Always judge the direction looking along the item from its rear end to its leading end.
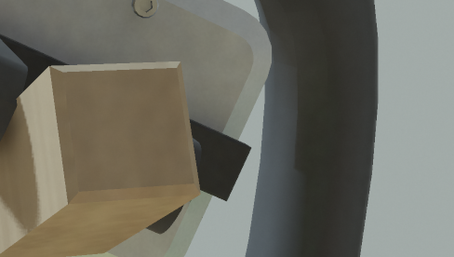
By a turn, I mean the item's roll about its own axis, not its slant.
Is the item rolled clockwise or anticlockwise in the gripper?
Clockwise
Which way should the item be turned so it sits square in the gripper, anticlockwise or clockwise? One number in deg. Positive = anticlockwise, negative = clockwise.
+27
